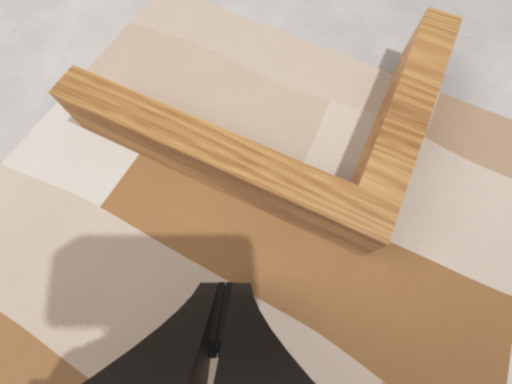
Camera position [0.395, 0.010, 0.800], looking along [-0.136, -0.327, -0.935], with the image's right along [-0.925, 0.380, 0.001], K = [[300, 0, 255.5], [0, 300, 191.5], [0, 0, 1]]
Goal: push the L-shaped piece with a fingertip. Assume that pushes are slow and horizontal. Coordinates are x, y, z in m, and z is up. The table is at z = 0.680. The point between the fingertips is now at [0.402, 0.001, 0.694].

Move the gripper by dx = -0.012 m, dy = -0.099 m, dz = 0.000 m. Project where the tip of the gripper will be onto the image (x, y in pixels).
[174, 64]

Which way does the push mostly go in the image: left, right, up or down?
up

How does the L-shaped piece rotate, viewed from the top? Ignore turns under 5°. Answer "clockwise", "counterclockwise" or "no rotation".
clockwise

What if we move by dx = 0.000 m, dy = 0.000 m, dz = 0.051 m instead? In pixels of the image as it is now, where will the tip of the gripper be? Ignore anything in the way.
[200, 273]

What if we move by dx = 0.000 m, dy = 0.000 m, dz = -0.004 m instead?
[226, 288]
